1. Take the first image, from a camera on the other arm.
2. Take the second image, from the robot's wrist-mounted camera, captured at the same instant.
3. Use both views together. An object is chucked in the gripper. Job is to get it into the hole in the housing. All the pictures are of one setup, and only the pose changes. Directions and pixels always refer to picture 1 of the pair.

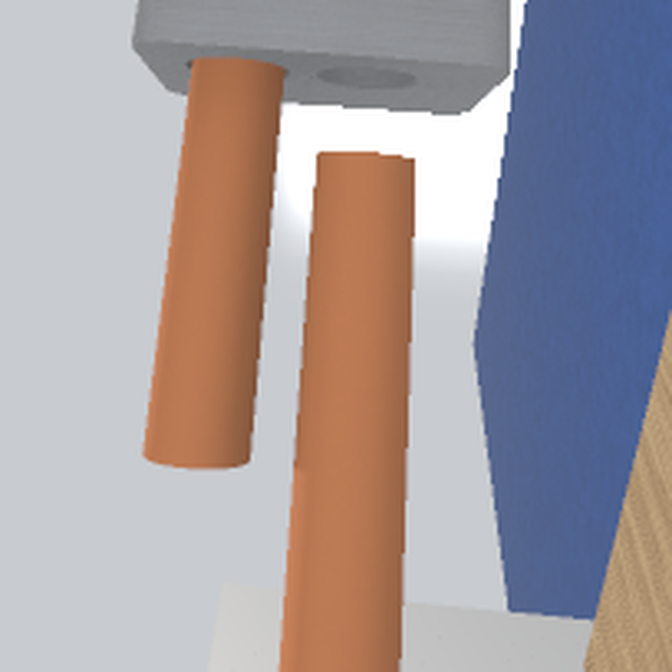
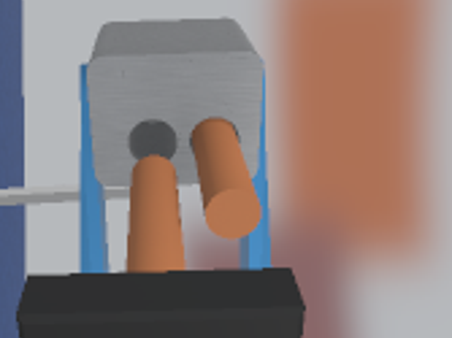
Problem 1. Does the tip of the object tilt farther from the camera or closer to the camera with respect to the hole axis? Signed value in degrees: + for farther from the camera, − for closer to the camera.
0
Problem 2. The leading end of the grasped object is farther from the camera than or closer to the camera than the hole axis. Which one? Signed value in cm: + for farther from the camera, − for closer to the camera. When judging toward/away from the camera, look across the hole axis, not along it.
-0.61
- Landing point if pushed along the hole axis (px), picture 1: [370, 70]

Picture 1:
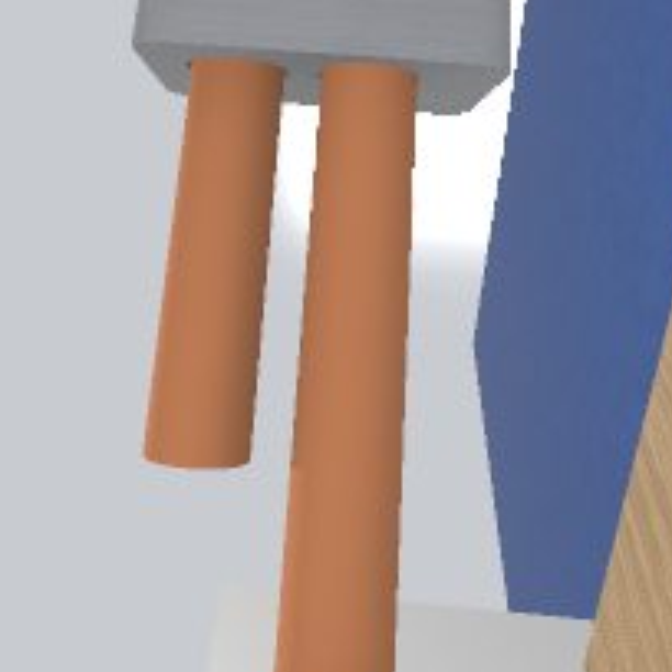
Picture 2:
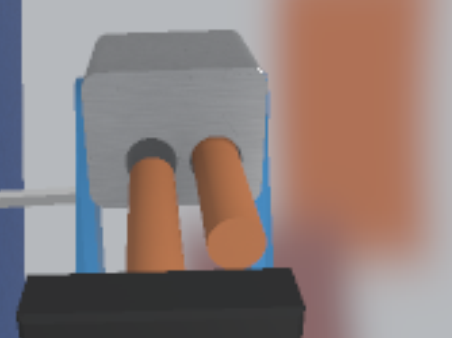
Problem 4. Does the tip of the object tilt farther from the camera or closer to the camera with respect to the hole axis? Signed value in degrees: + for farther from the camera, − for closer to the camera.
0
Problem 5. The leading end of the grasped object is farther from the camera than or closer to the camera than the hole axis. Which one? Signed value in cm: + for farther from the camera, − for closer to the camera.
-0.51
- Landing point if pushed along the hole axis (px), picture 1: [369, 71]

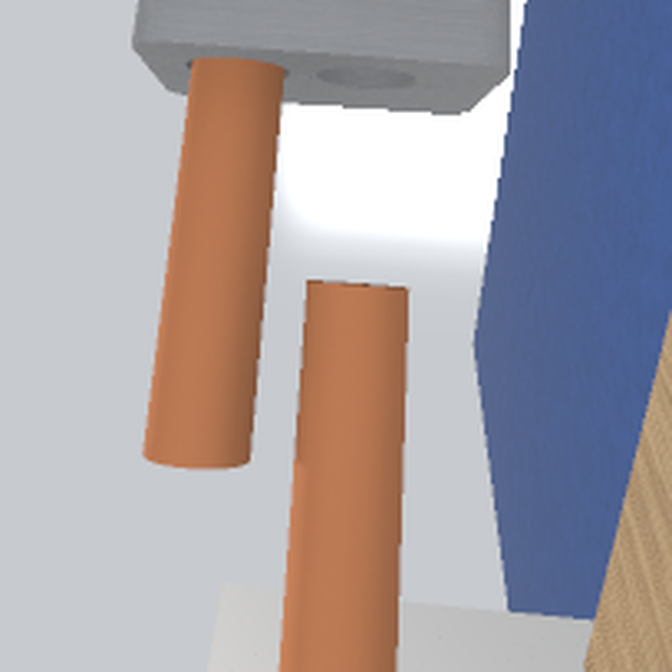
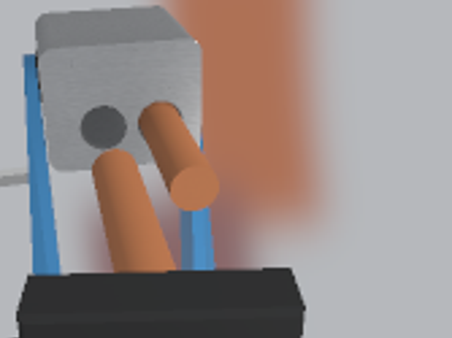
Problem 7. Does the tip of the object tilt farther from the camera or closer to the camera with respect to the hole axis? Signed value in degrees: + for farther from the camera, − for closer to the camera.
0
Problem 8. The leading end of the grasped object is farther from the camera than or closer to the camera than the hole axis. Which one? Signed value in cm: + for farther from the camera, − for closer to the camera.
-0.24
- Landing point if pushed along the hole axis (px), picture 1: [369, 75]
